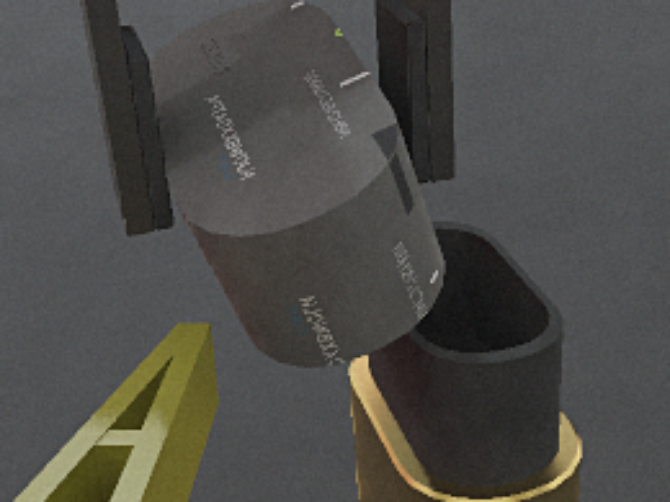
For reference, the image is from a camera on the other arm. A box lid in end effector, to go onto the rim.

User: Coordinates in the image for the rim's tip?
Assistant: (456, 284)

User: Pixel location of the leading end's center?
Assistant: (317, 237)

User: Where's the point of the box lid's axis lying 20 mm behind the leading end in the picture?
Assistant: (267, 123)

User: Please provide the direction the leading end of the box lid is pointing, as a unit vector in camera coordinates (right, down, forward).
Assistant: [0.23, 0.67, 0.70]

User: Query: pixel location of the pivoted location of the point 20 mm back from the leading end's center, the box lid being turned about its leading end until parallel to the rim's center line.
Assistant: (305, 96)

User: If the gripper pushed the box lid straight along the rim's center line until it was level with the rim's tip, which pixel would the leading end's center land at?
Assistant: (324, 315)

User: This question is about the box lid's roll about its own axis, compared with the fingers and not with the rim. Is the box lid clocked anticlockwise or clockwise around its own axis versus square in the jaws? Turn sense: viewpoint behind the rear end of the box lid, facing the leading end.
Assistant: Anticlockwise

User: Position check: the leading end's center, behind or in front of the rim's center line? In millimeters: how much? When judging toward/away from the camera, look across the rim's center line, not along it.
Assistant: In front, 6.4 mm

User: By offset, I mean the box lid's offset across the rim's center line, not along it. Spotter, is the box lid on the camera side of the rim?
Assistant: Yes

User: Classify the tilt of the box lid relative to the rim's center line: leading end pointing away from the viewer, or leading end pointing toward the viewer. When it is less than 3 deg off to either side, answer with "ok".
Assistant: Away

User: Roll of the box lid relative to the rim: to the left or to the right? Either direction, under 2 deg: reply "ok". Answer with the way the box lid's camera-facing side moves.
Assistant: ok

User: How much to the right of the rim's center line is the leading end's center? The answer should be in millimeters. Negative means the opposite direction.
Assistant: -19.0

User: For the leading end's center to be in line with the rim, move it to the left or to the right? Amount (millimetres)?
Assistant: Right, 19.0 mm

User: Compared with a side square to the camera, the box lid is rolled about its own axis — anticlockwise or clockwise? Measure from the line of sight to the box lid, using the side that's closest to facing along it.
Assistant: Anticlockwise
